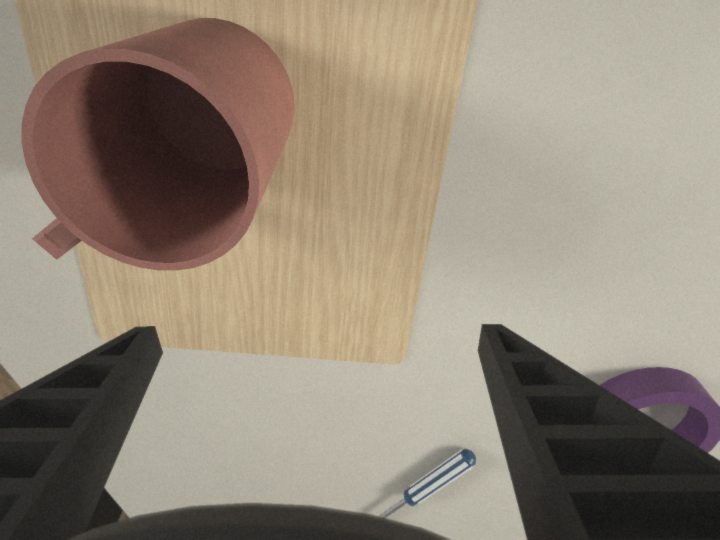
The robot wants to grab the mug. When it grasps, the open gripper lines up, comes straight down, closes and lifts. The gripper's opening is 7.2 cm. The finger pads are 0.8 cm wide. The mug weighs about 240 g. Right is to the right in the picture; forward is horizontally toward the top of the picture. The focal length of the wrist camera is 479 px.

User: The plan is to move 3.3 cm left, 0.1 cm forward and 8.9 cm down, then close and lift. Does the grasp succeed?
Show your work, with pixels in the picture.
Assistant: Open fingertips: [156, 184] and [345, 183]
Their height above the table: 8.6 cm
Way in: clear.
The fingers overlap it by 1.8 cm from their tips.
Width at the pads: 0.6 cm
Once gripped, the pads press on it head-on.
Weight: about 240 g
Center of mass: [184, 133], 4.1 cm horizontally from the middle of where it's gripped
The pads can hold that.
Answer: Yes
